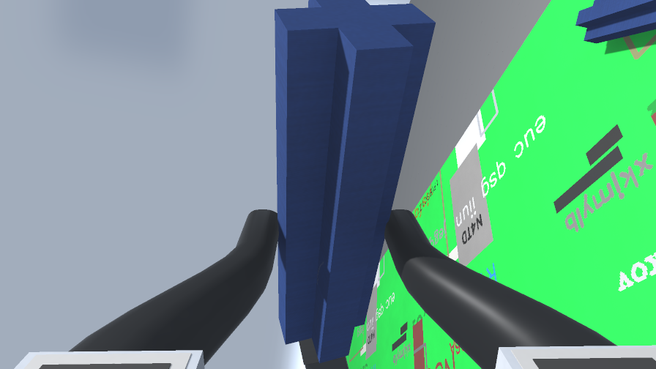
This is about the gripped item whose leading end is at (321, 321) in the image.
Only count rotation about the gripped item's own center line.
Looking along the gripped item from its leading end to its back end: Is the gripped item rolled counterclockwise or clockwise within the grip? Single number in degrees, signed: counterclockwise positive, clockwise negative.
-16
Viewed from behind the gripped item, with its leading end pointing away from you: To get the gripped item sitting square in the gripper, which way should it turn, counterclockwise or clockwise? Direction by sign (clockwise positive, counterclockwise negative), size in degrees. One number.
16
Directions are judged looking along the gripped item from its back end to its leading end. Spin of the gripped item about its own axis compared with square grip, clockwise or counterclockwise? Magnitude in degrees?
16° counterclockwise
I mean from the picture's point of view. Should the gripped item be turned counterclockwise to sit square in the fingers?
no
